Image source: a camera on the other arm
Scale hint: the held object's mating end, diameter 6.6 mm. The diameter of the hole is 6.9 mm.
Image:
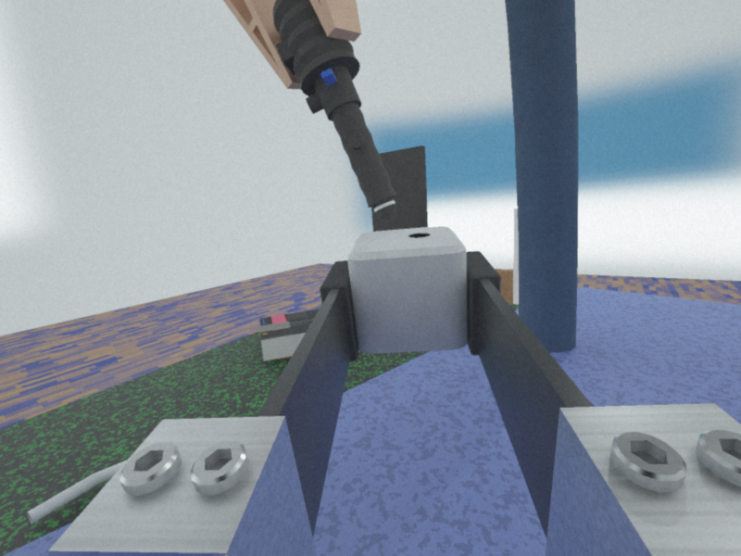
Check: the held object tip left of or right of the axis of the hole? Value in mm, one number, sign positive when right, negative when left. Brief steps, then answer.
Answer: Tip at x=390, y=219, hole at x=419, y=235
Gap along the axis ≈ 5.9 mm
Pushed straight in, it lands at x=391, y=238
Its miss has a component of 27.8 px left
Scale that way ≈ 3.25 px/mm
Offset = 27.8 / 3.25 = 8.6 mm
Answer: -8.6
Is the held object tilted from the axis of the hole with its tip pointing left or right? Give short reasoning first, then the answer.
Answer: Tip at x=390, y=219
50 mm back along its center line: x=324, y=61
If it were straight, that would be at x=374, y=27
The difference has a component of 57.3 px left
At about 3.6 px/mm, that's 57.3 / 3.6 = 15.9 mm
Its back end leans asin(15.9 / 50) = 19° that way, so its tip points right
Answer: right
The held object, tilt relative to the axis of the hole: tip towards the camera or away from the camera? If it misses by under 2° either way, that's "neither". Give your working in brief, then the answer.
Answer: If it were straight, the held object would be seen about 80° from end-on
It's seen about 93° from end-on
Its back end leans 93 - 80 = 13° away from the camera, so its tip points towards the camera
Answer: towards
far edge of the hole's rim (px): x=418, y=233
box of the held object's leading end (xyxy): [384, 217, 395, 222]
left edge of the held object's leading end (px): x=384, y=222
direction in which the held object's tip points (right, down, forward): [0.39, 0.92, 0.06]
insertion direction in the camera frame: [0.10, 0.95, 0.31]
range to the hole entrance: 10.7 cm
